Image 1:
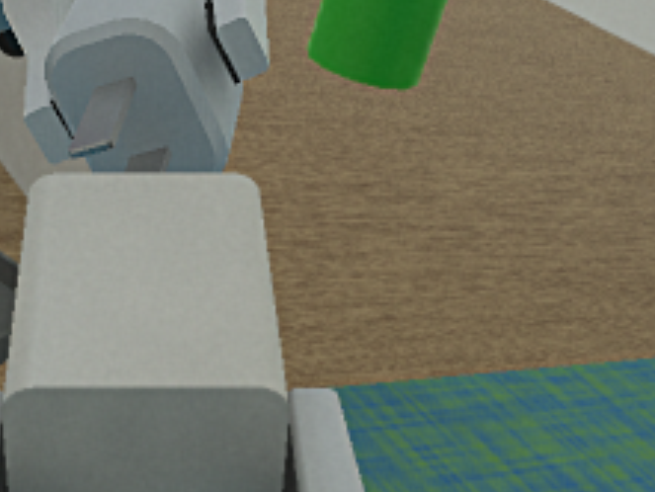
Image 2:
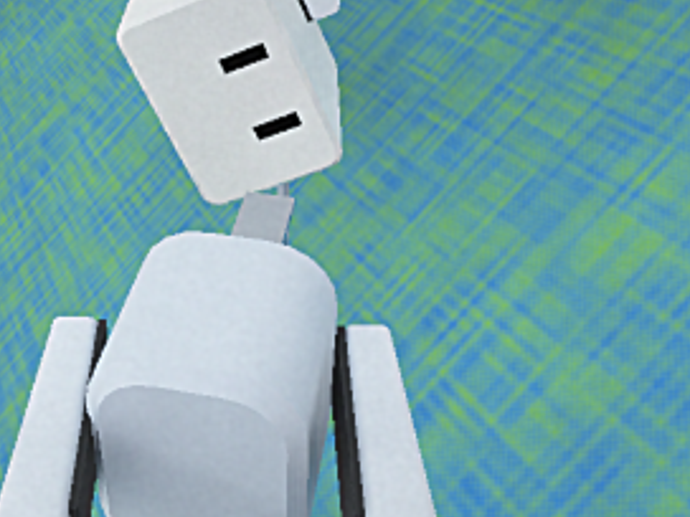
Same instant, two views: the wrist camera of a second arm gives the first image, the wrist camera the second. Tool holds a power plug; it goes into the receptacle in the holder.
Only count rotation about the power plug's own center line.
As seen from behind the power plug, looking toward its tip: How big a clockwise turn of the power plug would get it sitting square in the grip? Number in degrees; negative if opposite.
2.7
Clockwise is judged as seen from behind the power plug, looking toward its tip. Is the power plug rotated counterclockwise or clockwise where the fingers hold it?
Counterclockwise
